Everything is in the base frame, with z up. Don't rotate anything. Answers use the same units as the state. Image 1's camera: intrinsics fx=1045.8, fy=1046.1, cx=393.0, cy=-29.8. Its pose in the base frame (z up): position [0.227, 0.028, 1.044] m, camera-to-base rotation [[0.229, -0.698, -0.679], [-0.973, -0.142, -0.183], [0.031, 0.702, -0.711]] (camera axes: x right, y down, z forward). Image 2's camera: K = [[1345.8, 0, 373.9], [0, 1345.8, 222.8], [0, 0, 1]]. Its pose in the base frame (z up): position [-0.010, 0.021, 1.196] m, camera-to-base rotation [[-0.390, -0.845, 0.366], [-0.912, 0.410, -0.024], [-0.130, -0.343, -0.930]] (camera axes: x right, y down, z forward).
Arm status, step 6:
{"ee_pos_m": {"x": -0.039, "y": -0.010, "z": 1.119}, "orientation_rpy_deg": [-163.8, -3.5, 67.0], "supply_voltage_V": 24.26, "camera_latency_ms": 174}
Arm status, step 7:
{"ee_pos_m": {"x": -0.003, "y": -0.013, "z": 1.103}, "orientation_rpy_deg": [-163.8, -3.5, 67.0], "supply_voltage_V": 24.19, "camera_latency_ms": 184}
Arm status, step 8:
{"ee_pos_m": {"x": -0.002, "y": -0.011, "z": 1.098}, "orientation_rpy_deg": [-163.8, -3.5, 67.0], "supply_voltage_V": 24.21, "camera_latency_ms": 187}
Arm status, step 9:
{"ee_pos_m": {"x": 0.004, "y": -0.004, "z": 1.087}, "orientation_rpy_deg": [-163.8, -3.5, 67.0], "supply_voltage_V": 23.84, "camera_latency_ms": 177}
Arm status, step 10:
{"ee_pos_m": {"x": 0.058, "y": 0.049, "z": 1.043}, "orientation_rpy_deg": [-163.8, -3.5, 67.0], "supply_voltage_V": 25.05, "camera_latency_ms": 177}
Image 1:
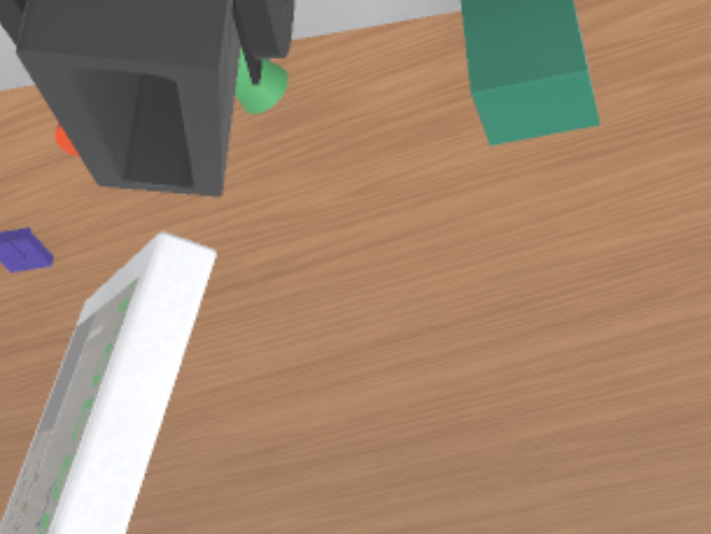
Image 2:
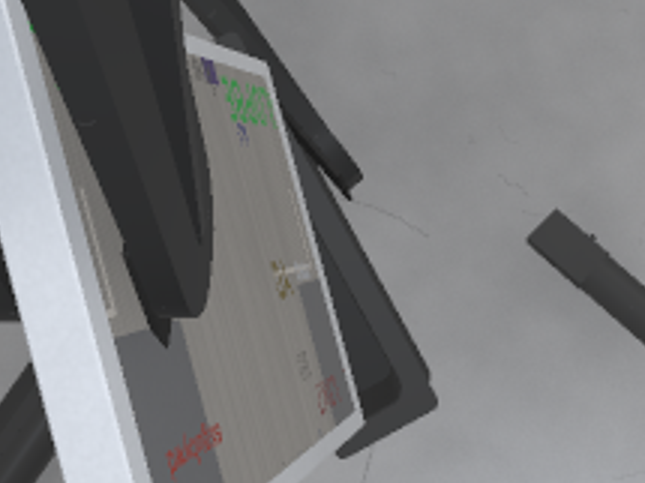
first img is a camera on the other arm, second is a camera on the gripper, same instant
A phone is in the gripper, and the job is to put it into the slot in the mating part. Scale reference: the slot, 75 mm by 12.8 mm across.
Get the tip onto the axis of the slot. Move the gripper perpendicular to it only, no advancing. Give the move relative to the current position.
{"x": 0.000, "y": 0.002, "z": 0.000}
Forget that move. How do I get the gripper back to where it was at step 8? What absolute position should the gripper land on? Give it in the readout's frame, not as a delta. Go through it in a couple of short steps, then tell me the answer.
Now at {"x": 0.058, "y": 0.049, "z": 1.043}
Move by {"x": -0.060, "y": -0.060, "z": 0.055}
x: 0.058 - 0.060 = -0.002
y: 0.049 - 0.060 = -0.011
z: 1.043 + 0.055 = 1.098
=> {"x": -0.002, "y": -0.011, "z": 1.098}
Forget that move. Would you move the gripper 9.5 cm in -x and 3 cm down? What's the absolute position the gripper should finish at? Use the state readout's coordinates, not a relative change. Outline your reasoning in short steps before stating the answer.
Now at {"x": 0.058, "y": 0.049, "z": 1.043}
Move by {"x": -0.095, "y": 0.000, "z": -0.030}
x: 0.058 - 0.095 = -0.037
y: 0.049 + 0.000 = 0.049
z: 1.043 - 0.030 = 1.013
=> {"x": -0.037, "y": 0.049, "z": 1.013}
